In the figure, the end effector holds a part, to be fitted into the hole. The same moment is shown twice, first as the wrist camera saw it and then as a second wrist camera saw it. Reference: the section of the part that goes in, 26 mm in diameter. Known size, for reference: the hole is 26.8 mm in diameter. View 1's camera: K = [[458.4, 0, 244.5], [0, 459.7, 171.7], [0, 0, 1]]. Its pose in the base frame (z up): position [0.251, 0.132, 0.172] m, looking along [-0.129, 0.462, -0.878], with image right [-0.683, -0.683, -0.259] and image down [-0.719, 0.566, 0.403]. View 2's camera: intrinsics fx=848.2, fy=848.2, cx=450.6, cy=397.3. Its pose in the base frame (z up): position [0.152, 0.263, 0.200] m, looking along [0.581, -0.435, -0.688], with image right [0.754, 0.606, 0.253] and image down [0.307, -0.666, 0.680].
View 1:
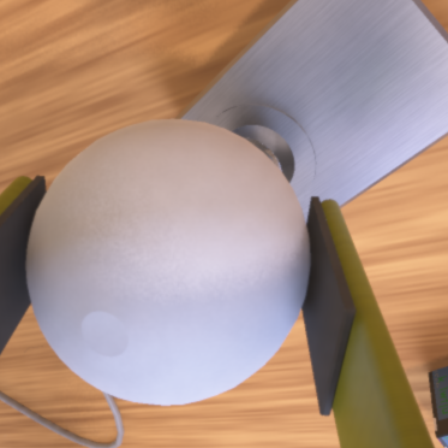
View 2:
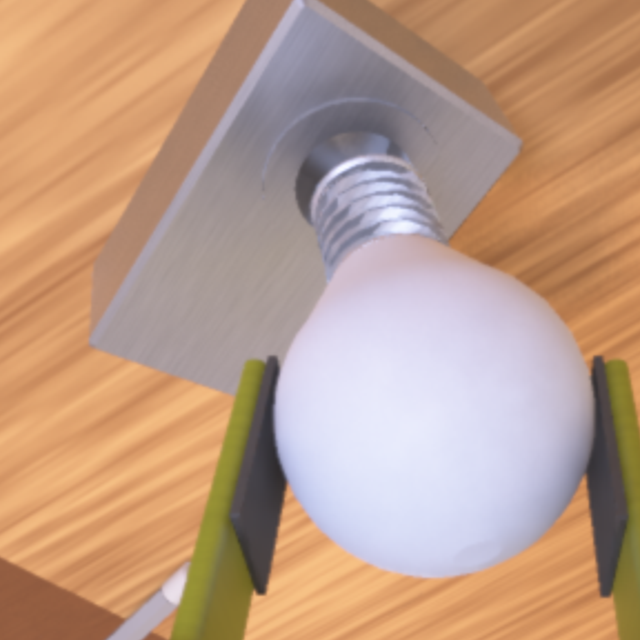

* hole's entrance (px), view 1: x=255, y=163
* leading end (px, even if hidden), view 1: x=244, y=175
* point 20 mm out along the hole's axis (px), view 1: x=239, y=189
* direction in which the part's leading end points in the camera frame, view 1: [0.24, -0.27, 0.93]
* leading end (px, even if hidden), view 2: x=369, y=201
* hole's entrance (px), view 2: x=356, y=188
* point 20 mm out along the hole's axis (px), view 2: x=373, y=238
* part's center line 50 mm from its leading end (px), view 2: x=423, y=379
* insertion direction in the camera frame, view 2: [-0.25, -0.68, 0.69]
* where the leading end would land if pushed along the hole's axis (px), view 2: x=362, y=182
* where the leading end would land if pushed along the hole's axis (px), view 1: x=250, y=165

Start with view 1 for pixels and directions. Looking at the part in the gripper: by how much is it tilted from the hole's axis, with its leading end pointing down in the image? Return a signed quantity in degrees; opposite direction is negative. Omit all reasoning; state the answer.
8
